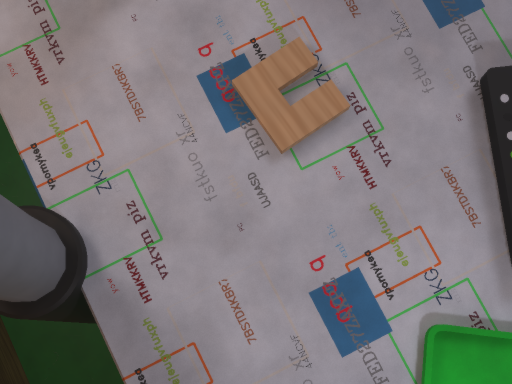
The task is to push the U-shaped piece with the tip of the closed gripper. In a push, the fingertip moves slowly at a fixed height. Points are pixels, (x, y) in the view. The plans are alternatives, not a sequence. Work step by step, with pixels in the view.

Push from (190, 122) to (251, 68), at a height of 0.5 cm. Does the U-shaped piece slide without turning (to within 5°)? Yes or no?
Center of mass: (288, 96)
Looking along the push, its line passes 3.9 cm left of the center of mass.
Pushing on the left turns it clockwise.
Answer: No

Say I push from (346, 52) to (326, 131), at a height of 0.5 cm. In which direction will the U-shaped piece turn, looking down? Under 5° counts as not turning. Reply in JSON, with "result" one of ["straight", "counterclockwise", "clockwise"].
Center of mass: (288, 96)
Looking along the push, its line passes 3.9 cm left of the center of mass.
Pushing on the left turns it clockwise.
Answer: {"result": "clockwise"}

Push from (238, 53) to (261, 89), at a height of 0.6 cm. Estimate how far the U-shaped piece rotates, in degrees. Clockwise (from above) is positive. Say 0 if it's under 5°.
Center of mass: (288, 96)
Looking along the push, its line passes 1.6 cm right of the center of mass.
Pushing on the right turns it counterclockwise.
Answer: -19

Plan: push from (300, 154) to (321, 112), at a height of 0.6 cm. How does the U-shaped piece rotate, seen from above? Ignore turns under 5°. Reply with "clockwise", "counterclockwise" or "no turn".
Center of mass: (288, 96)
Looking along the push, its line passes 3.1 cm right of the center of mass.
Pushing on the right turns it counterclockwise.
Answer: counterclockwise

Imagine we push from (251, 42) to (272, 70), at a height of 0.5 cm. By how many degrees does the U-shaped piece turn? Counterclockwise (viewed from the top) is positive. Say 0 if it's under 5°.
Center of mass: (288, 96)
Looking along the push, its line passes 0.2 cm left of the center of mass.
That leaves almost no lever to turn it.
Answer: 0

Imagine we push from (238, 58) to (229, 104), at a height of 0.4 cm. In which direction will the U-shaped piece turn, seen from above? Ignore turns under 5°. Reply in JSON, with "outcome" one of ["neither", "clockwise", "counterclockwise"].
Center of mass: (288, 96)
Looking along the push, its line passes 4.7 cm right of the center of mass.
Pushing on the right turns it counterclockwise.
Answer: {"outcome": "counterclockwise"}

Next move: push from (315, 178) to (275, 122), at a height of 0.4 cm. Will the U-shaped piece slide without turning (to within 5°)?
Center of mass: (288, 96)
Looking along the push, its line passes 2.1 cm left of the center of mass.
Pushing on the left turns it clockwise.
Answer: No.

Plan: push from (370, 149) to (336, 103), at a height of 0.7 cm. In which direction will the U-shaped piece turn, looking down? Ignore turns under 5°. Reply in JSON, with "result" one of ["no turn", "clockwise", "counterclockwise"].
Center of mass: (288, 96)
Looking along the push, its line passes 3.0 cm right of the center of mass.
Pushing on the right turns it counterclockwise.
Answer: {"result": "counterclockwise"}
